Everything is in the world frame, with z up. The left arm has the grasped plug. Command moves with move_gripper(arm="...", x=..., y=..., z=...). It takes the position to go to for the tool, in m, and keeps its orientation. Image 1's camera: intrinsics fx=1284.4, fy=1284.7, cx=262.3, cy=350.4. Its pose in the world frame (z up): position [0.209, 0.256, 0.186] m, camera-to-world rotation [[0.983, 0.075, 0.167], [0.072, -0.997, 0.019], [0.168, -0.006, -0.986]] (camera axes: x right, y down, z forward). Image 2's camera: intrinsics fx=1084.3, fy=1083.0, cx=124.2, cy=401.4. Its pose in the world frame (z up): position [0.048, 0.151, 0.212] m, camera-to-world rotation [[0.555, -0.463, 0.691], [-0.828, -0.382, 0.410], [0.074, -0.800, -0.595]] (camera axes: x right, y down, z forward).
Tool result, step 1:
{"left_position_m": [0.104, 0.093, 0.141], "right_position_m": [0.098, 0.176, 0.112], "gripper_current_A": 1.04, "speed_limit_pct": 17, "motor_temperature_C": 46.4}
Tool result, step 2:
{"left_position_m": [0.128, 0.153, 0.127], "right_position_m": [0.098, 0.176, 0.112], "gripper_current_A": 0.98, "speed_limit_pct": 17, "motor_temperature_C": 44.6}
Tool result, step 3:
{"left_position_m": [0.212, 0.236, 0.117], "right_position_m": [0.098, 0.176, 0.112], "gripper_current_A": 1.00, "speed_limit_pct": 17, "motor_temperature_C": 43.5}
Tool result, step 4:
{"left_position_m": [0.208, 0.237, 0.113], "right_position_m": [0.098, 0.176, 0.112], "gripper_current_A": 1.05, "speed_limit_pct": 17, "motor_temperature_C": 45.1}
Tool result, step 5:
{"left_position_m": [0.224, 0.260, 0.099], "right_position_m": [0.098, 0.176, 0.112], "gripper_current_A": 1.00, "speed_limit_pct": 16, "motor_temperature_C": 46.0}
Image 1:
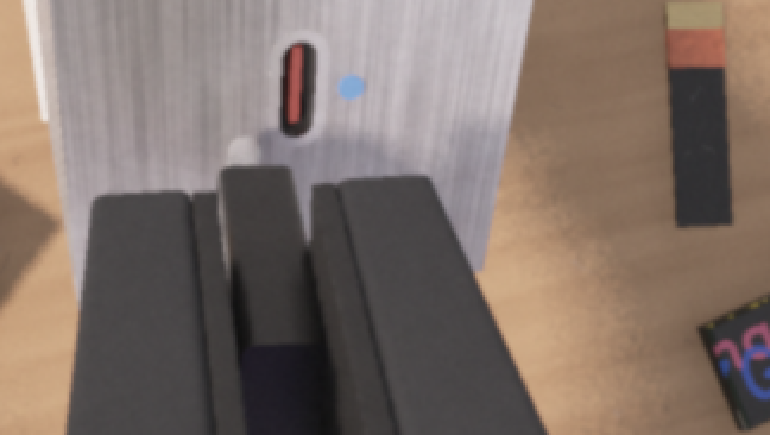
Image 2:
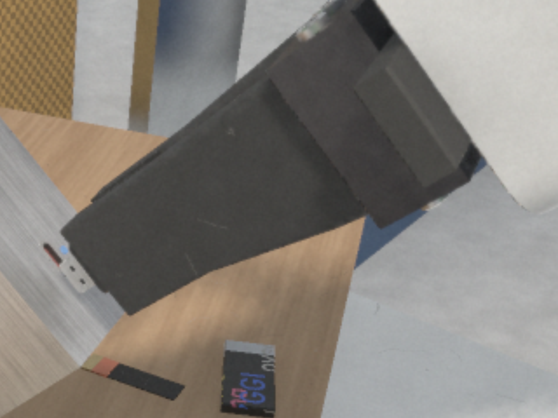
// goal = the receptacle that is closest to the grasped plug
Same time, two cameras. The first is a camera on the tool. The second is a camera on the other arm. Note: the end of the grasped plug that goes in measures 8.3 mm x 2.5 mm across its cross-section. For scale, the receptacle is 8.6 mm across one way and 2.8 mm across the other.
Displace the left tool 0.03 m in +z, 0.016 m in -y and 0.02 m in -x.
move_gripper(arm="left", x=0.204, y=0.244, z=0.129)
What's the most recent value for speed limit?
16%
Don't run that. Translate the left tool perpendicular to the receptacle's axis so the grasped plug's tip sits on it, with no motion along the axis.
move_gripper(arm="left", x=0.228, y=0.265, z=0.103)
